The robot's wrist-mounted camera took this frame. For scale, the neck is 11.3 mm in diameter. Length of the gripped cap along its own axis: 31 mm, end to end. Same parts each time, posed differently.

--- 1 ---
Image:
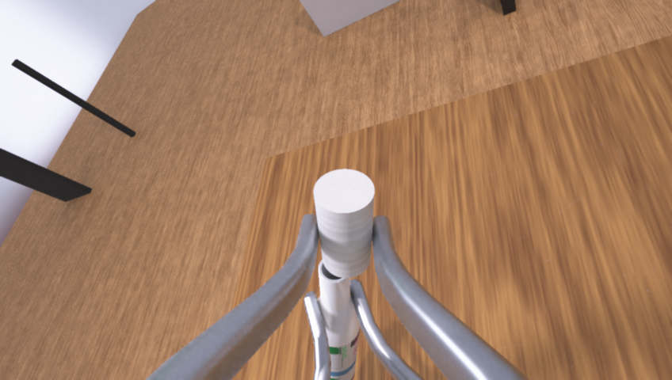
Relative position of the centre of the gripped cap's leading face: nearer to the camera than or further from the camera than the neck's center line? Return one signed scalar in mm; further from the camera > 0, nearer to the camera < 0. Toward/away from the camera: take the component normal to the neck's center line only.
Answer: -1.2
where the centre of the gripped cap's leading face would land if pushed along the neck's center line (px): x=346, y=271
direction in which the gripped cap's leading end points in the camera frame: [0.04, 0.68, 0.73]

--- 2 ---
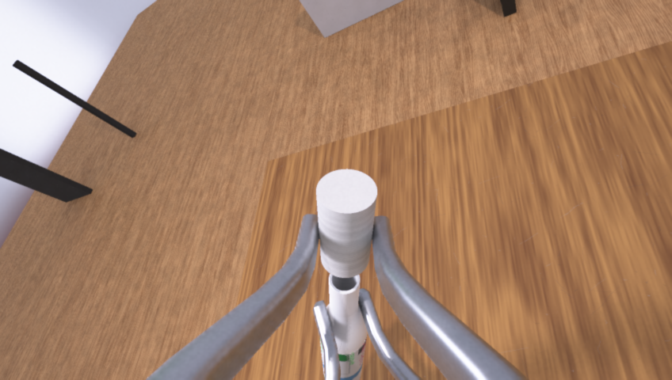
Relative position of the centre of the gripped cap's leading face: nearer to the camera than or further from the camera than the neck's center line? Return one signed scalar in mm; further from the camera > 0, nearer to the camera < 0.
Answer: 0.0
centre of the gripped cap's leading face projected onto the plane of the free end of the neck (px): x=344, y=279
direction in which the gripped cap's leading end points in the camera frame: [0.00, 0.68, 0.73]

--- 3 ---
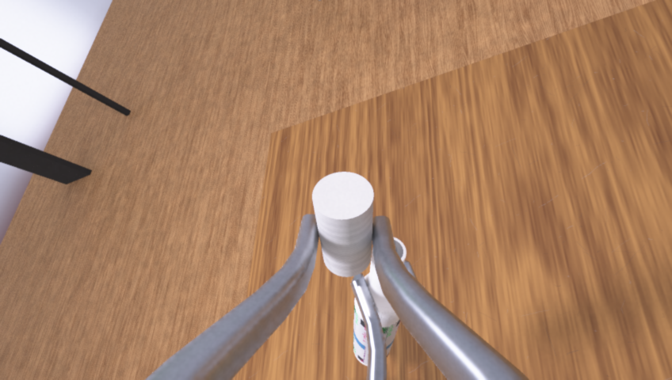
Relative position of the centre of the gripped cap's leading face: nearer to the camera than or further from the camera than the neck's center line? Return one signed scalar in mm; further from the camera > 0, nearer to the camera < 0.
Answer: -3.5
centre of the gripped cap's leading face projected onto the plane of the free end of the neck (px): x=347, y=255
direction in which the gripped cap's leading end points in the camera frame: [0.06, 0.63, 0.77]

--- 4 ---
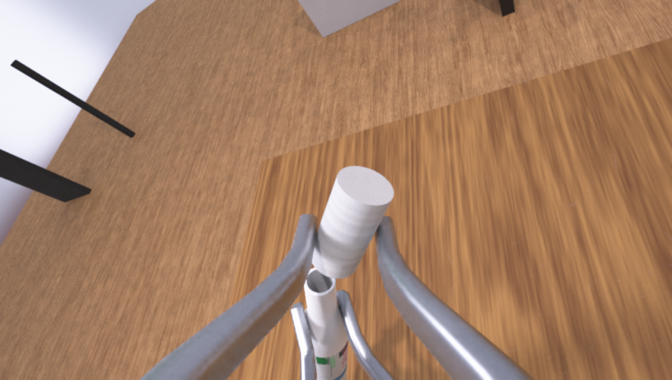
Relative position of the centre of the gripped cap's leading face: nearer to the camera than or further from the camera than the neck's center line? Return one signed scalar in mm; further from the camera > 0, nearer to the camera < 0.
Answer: 0.5
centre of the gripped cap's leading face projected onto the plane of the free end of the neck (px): x=334, y=278
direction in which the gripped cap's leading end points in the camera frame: [-0.28, 0.73, 0.62]

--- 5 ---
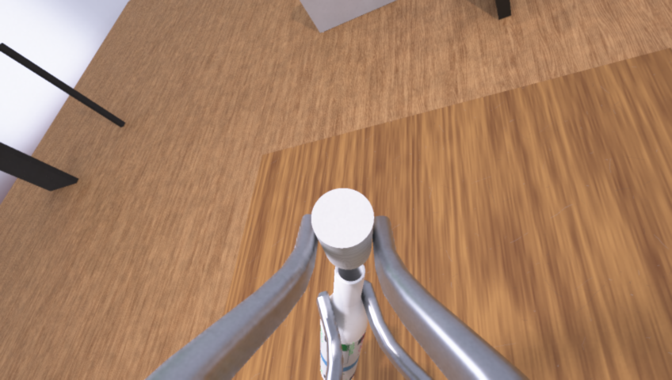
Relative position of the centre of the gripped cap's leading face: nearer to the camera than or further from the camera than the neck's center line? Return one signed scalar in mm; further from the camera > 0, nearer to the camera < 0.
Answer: 0.3
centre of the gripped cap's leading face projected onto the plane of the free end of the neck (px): x=345, y=268
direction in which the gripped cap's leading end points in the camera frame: [0.07, 0.37, 0.93]
